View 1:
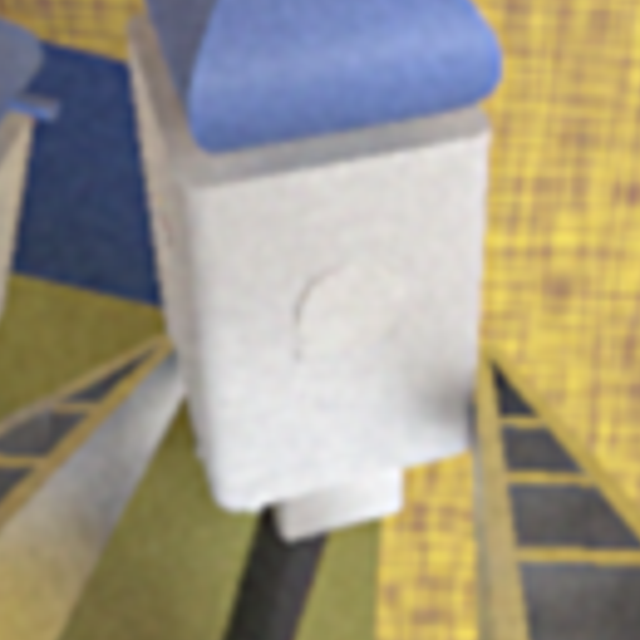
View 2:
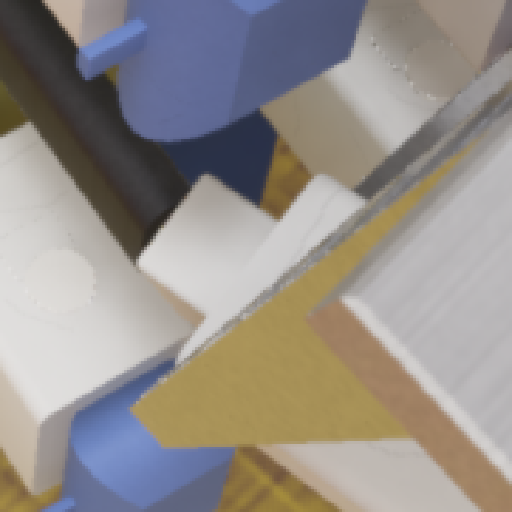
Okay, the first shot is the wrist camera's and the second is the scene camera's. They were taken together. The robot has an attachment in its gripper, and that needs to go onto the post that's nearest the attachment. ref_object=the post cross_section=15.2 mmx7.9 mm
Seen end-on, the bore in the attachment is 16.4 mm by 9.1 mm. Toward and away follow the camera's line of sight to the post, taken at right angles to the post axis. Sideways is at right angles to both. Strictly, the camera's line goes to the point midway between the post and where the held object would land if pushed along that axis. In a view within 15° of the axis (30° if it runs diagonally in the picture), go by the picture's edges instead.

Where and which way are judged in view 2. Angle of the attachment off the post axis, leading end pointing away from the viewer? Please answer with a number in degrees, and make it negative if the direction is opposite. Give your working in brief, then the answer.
If it were straight, the attachment would be seen about 71° from end-on
It's seen about 68° from end-on
Its rear end leans 71 - 68 = 3° toward the viewer, so its leading end points away from the viewer
So: 3
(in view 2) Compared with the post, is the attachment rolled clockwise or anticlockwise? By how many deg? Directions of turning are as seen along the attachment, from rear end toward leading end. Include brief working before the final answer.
Across its leading end, its midline runs from [157, 290] to [227, 199]
Matched to the post, that would run from [154, 281] to [229, 209]
So it's rolled about 21° anticlockwise
So: anticlockwise, 21°
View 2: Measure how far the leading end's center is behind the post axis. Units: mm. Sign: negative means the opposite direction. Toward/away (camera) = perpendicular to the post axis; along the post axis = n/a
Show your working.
View 2: leading end at [192, 245], post at [169, 236]
View 1: leading end at [318, 456], post at [313, 458]
Let g be the gap along the axis, d the offset away from view 2's camera, and s the offset to the right in view 2
s ≈ 1.4 mm
In view 2 it looks 2.3 mm out along the axis: 0.94 g + 0.34 d = 2.3
In view 1 it looks 0.4 mm across the axis (right is positive): -0.45 d - 0.89 s = 0.4
Solving: g = 3.8 mm, d = -3.7 mm
So: -3.7
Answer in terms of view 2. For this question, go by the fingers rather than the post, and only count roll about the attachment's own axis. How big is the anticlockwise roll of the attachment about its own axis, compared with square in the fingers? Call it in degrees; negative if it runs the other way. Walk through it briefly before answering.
Across its leading end, its midline runs from [157, 290] to [227, 199]
Square in the fingers, that would run from [154, 281] to [229, 209]
So it's rolled about 21° anticlockwise
So: 21
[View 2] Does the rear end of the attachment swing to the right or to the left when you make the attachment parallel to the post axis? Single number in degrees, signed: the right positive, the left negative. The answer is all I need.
-17
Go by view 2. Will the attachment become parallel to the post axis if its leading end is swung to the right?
yes
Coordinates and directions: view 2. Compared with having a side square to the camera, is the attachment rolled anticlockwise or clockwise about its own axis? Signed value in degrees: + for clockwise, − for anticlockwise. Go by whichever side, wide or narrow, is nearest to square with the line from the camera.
6
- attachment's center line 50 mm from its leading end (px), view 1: [298, 61]
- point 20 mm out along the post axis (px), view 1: [357, 314]
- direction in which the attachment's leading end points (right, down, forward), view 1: [-0.02, 0.79, 0.61]
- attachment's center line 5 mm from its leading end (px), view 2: [227, 270]
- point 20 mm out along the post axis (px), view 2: [274, 378]
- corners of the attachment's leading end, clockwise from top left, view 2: [205, 169], [247, 228], [180, 316], [132, 263]
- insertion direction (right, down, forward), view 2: [-0.50, -0.73, 0.47]
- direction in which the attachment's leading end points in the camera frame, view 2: [-0.69, -0.50, 0.53]
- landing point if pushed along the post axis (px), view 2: [172, 219]
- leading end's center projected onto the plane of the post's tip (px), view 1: [309, 482]
